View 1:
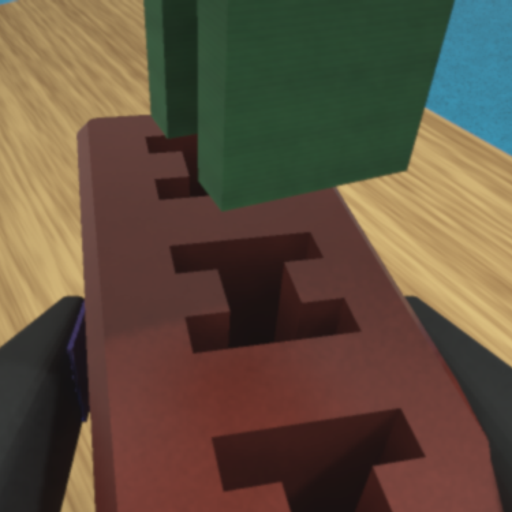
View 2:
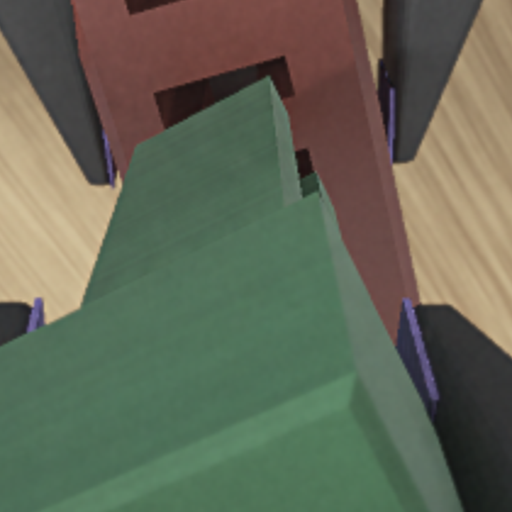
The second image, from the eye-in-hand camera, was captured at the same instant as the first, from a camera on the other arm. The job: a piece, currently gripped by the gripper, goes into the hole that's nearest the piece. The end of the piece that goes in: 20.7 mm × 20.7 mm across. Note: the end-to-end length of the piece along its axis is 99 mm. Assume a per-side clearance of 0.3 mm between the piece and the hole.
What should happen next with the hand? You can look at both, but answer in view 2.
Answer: Roll the piece 12° clockwise, as seen from its rear end. Then push it straight in.

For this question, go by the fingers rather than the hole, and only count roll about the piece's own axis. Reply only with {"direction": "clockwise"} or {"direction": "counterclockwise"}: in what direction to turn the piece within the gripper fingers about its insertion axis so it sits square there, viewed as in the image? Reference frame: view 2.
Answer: {"direction": "clockwise"}

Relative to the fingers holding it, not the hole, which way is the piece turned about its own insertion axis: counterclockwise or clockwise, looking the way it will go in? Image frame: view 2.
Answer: Counterclockwise
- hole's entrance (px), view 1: (258,285)
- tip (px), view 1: (271,141)
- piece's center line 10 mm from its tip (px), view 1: (280,45)
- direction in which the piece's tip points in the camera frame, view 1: [-0.03, 0.70, 0.71]
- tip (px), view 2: (235,176)
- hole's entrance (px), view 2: (236,139)
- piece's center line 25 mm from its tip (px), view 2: (234,236)
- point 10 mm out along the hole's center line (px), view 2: (236,156)
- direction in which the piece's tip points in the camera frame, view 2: [0.02, -0.45, 0.89]
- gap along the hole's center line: 20.7 mm
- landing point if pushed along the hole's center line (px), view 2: (236,139)
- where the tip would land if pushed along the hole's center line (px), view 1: (258,286)
